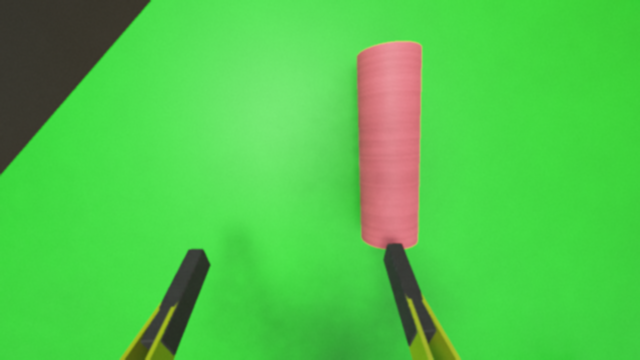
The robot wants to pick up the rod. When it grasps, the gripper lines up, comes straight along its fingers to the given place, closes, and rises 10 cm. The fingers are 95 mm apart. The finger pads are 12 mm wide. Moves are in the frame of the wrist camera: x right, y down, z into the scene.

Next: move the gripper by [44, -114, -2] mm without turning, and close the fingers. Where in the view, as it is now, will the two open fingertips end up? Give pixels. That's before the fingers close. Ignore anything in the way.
[290, 41] and [468, 40]

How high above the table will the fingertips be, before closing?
28 mm

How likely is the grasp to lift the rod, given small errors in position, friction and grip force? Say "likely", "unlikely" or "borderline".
borderline
